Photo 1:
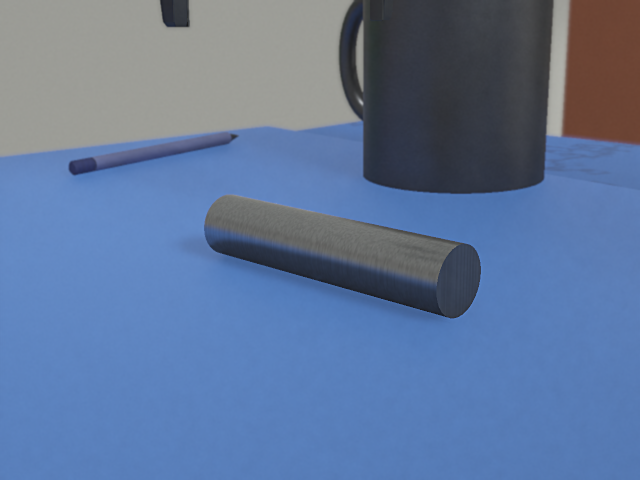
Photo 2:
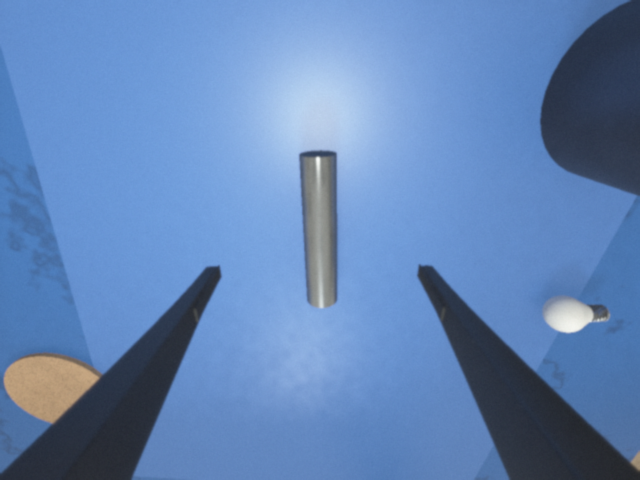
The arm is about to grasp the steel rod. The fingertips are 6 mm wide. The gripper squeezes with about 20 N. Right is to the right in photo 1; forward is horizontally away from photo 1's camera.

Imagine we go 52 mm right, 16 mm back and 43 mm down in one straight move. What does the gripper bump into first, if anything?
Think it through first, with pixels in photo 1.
Path of the gripper's tip: (289, 23) to (462, 168)
Height above the table: 79 mm to 37 mm
Nothing is in the way.
Answer: Nothing
